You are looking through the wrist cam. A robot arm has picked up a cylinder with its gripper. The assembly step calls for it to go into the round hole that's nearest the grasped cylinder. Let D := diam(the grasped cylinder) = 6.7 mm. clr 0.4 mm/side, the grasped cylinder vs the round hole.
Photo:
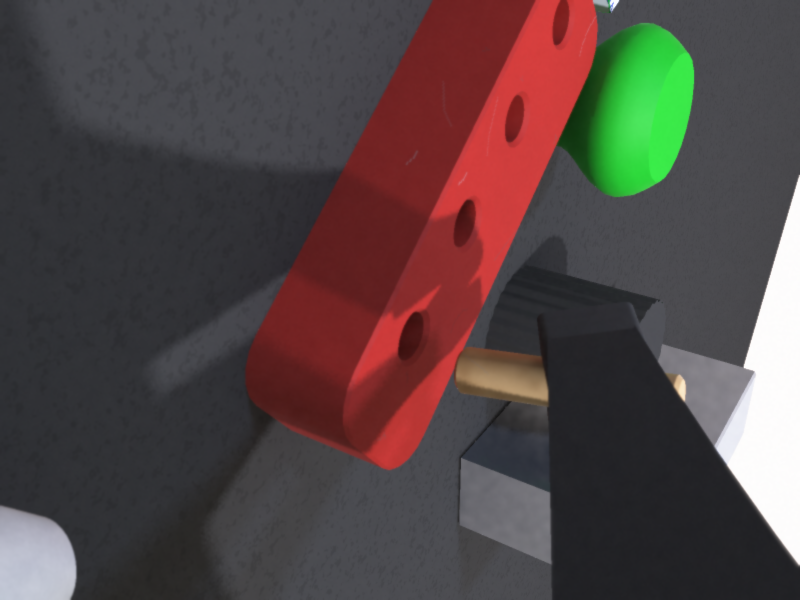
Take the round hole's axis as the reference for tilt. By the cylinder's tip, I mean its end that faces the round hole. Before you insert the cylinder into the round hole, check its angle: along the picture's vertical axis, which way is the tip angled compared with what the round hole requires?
Down
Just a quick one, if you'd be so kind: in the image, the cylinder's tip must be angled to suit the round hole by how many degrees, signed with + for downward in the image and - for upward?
-10°
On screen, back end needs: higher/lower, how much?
Lower, 10°
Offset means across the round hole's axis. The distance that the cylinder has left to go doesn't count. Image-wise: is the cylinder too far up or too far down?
Too far down
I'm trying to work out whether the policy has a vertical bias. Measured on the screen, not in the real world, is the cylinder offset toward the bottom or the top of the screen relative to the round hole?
Bottom
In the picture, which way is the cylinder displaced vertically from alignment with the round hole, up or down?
Down
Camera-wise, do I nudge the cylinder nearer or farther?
farther
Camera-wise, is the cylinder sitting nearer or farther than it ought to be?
nearer
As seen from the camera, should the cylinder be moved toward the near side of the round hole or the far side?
far
